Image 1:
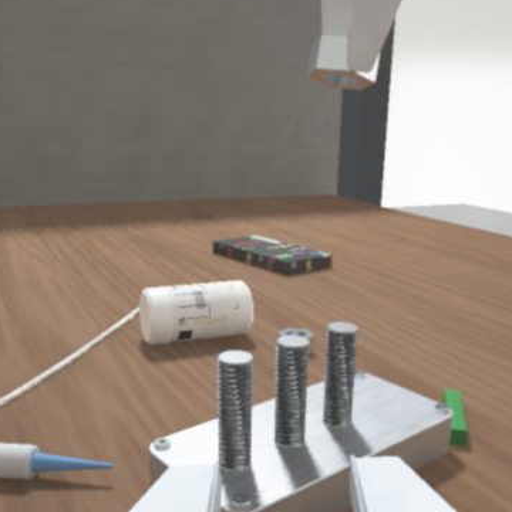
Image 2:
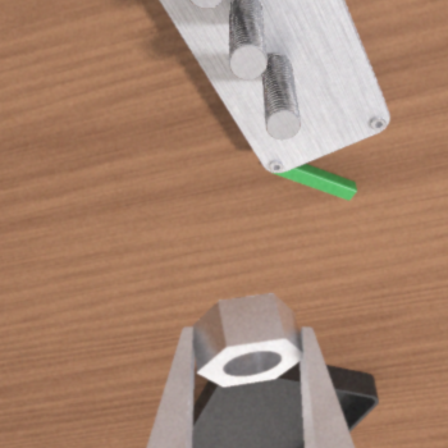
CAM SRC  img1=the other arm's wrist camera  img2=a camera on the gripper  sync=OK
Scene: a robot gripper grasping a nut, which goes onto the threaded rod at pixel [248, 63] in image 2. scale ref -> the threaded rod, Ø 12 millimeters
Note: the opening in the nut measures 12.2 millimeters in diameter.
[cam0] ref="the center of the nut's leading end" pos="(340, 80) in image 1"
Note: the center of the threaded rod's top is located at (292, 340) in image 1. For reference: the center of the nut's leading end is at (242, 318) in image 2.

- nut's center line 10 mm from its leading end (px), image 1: (345, 48)
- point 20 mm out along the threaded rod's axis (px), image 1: (294, 286)
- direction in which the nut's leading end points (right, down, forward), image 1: [-0.16, 0.98, 0.06]
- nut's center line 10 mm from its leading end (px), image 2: (252, 363)
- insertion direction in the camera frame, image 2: [0.00, -0.69, 0.72]
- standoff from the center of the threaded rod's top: 8.82 cm
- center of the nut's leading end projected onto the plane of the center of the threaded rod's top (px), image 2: (239, 97)
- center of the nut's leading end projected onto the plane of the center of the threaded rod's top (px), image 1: (326, 341)
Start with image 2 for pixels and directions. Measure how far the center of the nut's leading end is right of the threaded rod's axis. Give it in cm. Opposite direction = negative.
-0.30
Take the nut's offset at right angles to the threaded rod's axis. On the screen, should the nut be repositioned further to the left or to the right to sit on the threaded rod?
It should be repositioned further to the right.
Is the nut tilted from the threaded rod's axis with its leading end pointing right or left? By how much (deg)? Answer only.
left, 10°
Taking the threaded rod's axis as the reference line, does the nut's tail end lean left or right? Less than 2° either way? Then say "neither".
right
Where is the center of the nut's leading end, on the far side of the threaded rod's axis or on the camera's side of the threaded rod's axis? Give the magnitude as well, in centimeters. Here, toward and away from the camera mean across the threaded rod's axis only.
far side, 1.15 cm
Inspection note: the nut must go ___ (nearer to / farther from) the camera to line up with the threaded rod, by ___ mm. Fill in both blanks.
Nearer to, 11.5 mm
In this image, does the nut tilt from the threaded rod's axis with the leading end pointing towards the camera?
yes
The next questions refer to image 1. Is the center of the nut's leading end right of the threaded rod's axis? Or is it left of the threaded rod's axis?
right
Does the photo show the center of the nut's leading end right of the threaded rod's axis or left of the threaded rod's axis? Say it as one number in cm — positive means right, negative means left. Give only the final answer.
1.19
